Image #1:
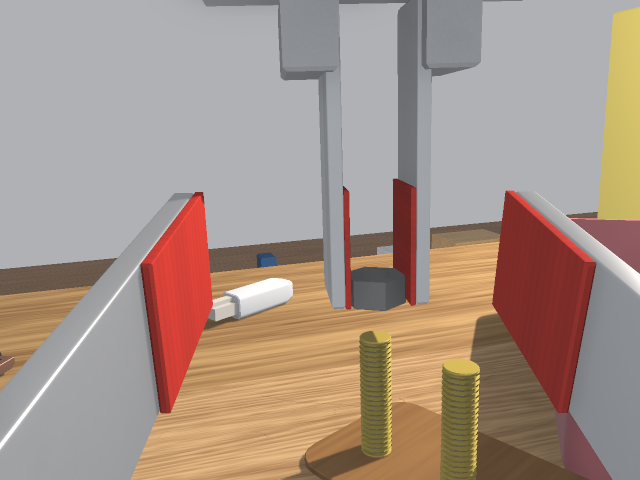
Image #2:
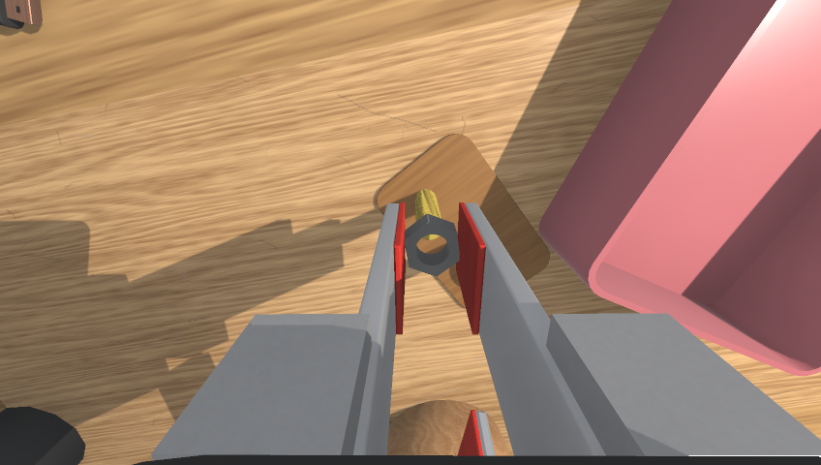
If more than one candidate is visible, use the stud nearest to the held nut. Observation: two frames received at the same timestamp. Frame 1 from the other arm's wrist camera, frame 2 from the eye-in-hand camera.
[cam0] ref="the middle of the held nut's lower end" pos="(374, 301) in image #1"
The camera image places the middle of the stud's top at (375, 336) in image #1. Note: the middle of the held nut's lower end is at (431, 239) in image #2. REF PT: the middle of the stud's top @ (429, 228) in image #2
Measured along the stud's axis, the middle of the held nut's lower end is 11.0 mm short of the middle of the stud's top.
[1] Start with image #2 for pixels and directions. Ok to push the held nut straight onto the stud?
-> Yes. It's lined up and straight, so slide it straight on.
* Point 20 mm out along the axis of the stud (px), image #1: (374, 272)
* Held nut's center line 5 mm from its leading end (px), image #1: (374, 285)
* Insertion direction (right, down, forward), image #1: [0.03, 0.98, 0.22]
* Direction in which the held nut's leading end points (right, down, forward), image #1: [0.03, 0.98, 0.22]
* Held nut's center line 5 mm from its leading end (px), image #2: (431, 245)
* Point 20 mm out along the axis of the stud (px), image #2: (432, 251)
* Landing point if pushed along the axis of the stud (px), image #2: (429, 227)
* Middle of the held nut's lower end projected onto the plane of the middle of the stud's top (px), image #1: (375, 336)
